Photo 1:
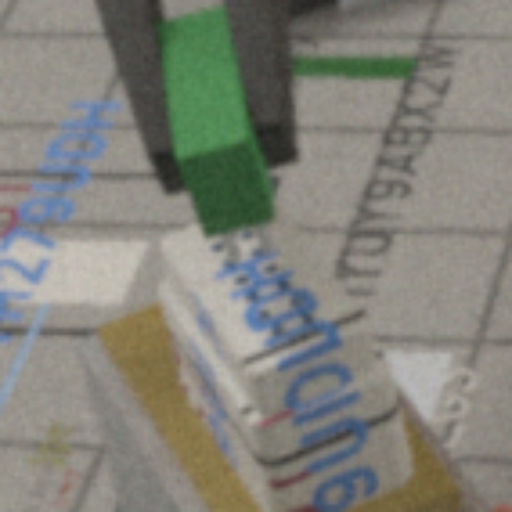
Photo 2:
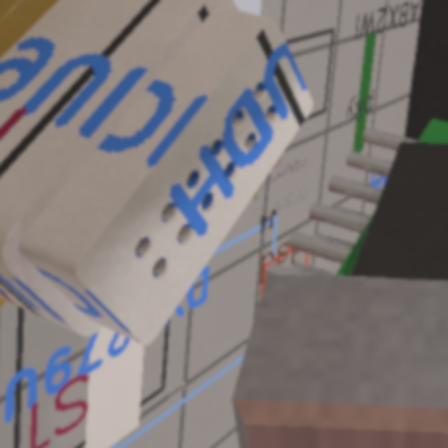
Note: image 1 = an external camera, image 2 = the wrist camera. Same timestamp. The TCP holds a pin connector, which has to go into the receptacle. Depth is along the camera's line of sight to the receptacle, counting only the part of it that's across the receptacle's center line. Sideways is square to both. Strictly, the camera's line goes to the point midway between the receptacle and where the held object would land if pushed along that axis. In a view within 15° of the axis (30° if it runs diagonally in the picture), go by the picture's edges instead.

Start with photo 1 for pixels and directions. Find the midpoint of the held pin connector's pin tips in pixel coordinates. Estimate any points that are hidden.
(242, 197)
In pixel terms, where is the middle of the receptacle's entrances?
(261, 281)
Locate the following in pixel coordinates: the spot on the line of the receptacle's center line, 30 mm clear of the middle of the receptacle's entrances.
(227, 130)
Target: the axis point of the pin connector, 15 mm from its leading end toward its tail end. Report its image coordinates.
(219, 130)
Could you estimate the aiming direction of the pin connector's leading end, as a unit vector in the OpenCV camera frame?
[0.17, 0.72, 0.67]
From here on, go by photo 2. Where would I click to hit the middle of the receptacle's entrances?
(213, 175)
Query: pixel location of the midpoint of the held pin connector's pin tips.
(323, 211)
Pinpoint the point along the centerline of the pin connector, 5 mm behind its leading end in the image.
(360, 222)
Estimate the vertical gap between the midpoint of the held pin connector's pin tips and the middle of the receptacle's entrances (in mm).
17.1 mm
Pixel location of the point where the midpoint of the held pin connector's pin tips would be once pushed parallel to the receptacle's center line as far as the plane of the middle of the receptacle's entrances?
(214, 174)
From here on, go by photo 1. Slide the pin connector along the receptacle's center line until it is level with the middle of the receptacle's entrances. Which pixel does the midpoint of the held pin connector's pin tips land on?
(262, 282)
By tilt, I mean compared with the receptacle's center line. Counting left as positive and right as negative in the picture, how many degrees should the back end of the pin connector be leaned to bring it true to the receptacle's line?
-4°
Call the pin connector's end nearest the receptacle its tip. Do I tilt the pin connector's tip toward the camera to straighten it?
Yes.
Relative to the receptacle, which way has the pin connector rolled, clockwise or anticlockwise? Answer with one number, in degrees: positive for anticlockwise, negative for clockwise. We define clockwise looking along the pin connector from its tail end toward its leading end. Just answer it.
-17
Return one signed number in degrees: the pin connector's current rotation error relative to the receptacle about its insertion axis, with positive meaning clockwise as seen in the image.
17
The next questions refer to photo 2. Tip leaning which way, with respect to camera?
Toward the camera.
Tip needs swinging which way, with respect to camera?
Away from the camera.
